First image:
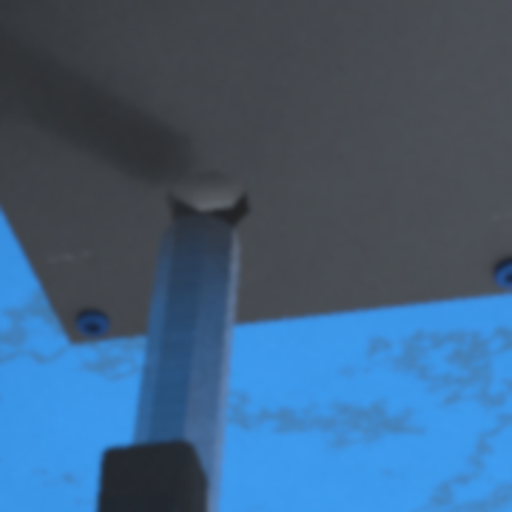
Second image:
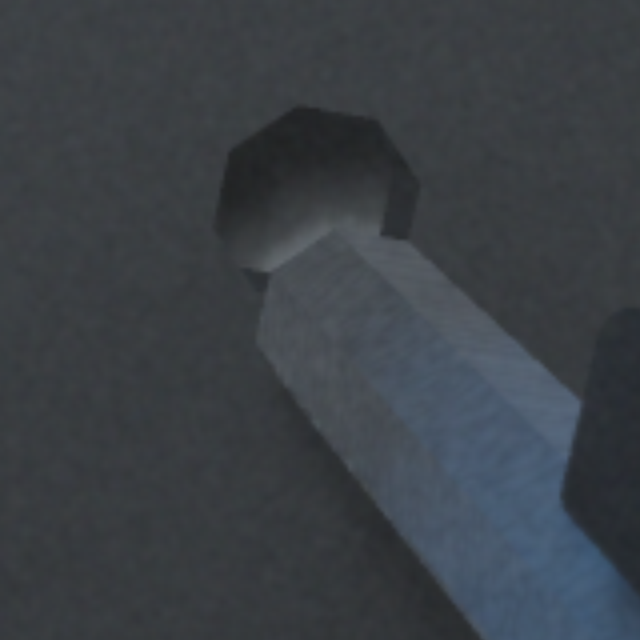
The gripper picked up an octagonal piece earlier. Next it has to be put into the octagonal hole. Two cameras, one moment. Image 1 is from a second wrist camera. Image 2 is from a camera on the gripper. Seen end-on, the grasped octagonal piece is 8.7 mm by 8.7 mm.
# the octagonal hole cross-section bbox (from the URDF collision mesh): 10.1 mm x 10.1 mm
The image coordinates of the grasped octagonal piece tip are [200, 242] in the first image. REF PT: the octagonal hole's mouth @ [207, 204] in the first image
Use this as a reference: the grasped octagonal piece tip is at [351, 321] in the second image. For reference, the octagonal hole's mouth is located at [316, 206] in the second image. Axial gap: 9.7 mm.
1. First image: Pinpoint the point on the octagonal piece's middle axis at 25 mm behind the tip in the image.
[181, 417]

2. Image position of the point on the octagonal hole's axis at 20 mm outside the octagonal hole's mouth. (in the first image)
[202, 327]

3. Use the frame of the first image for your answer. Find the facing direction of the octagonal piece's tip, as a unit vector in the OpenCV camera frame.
[0.10, -0.86, 0.51]

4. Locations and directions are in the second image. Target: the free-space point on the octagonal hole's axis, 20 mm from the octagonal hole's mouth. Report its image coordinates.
[429, 325]

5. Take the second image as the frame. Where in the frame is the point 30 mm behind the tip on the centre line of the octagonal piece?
[593, 585]

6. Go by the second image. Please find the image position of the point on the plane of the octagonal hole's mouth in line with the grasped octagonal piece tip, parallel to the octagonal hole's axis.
[302, 263]

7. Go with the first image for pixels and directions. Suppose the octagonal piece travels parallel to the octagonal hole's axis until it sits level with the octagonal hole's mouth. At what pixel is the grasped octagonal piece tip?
[203, 184]

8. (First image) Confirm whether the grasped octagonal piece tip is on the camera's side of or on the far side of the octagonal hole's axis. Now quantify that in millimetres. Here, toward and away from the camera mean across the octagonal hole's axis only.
camera's side, 3.1 mm

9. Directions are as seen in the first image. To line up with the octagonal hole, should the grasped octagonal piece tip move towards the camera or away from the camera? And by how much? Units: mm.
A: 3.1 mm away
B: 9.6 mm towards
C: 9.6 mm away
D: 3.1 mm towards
A

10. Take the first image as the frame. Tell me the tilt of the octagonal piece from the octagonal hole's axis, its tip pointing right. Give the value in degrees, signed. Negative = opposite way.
+3

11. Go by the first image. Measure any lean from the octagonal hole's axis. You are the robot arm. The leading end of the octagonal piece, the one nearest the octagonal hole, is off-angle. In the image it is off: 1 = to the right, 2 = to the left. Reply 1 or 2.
1

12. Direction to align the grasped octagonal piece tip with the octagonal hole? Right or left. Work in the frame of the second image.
right

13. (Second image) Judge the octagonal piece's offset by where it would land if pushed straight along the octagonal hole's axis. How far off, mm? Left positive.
0.6 mm

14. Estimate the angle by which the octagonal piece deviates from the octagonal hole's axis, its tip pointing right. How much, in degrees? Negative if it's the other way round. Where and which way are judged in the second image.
-2

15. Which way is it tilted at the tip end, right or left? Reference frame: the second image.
left
